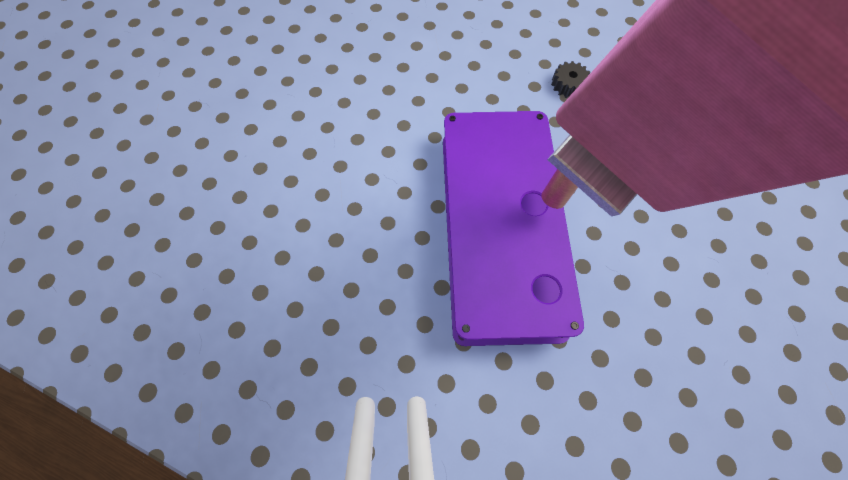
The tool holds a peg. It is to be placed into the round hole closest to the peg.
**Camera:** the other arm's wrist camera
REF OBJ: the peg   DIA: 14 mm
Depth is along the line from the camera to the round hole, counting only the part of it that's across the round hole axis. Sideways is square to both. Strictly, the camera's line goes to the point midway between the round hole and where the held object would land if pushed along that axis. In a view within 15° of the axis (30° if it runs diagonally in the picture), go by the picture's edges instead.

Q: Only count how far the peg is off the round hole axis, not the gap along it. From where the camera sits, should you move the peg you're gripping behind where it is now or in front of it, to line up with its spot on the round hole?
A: Behind
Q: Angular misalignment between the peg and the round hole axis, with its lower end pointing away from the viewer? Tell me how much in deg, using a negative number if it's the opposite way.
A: -14
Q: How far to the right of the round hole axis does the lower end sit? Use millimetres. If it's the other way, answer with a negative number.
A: 8
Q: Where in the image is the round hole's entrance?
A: [534, 203]
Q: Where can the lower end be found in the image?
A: [553, 198]
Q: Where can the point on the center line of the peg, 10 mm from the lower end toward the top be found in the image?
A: [561, 186]
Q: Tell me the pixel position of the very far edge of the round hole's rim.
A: [539, 193]
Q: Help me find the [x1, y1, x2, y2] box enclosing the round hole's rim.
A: [521, 192, 547, 214]
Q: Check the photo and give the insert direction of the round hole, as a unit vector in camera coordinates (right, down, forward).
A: [0.00, 0.40, 0.92]
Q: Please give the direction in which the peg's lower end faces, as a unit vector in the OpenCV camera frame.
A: [-0.17, 0.55, 0.82]
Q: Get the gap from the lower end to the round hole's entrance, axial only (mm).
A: 18 mm
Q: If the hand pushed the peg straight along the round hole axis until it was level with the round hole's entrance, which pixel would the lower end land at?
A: [545, 212]
